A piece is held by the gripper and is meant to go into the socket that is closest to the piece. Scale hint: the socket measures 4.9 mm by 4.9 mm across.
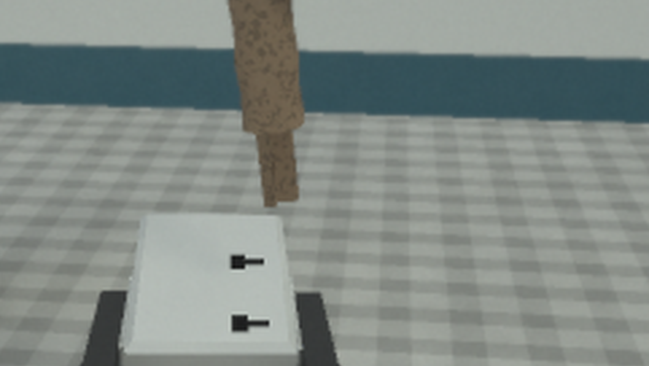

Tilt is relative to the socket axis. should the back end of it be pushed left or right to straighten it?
right
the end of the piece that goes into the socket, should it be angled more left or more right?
left
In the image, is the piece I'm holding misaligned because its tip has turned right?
Yes
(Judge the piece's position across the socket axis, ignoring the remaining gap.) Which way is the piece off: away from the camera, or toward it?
away
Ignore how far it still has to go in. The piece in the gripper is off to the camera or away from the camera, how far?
Away from the camera, 3.4 mm.
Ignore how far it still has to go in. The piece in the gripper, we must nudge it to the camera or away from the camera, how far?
To the camera, 3.4 mm.
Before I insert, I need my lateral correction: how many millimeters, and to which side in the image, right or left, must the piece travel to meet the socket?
3.9 mm, left
